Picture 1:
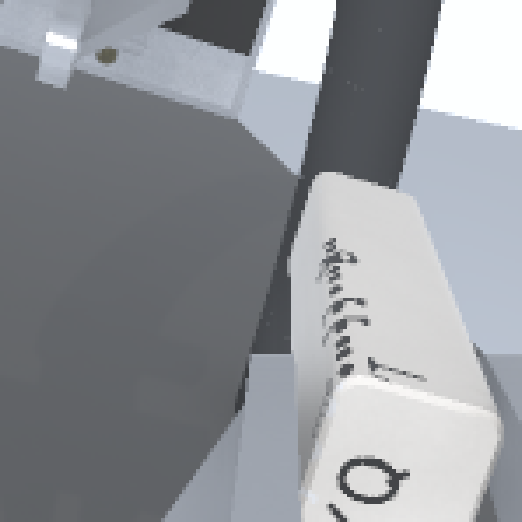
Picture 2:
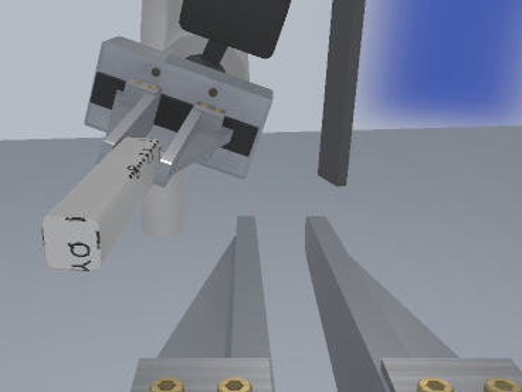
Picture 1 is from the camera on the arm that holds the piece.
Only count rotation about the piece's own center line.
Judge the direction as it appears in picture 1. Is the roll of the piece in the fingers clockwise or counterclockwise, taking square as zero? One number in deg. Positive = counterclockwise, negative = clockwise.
-17
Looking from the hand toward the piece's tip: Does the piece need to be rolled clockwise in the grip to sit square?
no
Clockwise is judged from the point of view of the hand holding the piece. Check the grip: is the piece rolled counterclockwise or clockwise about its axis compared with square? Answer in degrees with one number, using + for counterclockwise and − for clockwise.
-17
